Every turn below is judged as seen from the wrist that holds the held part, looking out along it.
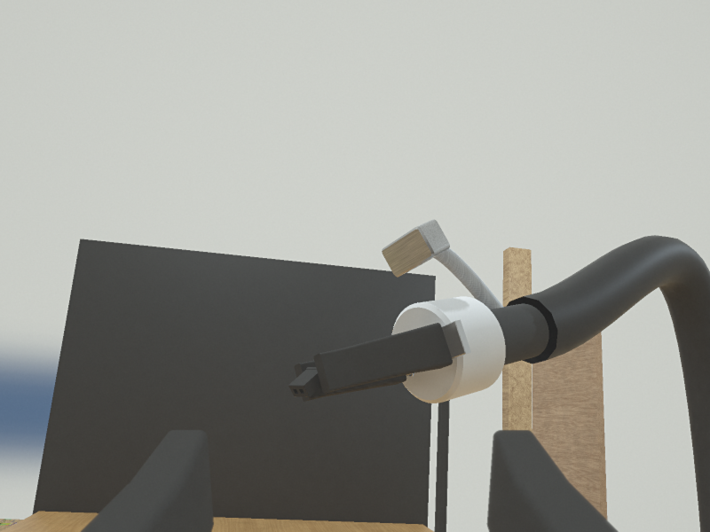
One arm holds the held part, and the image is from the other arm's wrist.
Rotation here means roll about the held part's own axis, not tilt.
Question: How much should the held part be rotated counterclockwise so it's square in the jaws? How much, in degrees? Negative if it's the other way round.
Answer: -16
